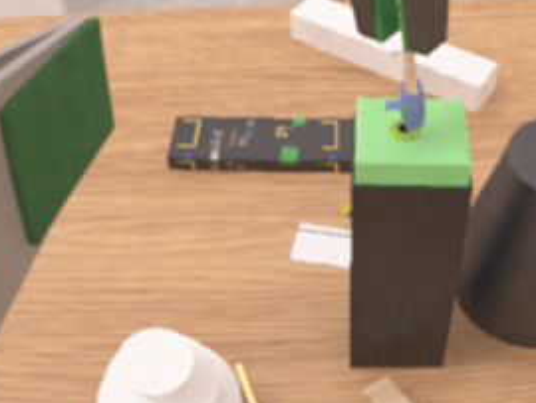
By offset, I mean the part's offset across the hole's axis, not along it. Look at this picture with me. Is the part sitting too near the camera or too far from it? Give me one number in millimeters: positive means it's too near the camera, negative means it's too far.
+3.2 mm
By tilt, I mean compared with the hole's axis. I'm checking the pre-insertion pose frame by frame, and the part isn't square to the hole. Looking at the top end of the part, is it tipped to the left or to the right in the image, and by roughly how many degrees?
To the left, about 7°
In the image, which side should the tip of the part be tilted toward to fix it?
Left
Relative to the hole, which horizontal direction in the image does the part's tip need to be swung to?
Left
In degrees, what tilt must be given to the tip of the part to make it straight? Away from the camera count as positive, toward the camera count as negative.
+5°
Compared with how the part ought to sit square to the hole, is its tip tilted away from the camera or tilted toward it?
Toward it
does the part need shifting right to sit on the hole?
no
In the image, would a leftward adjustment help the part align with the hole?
Yes
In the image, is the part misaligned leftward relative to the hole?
No
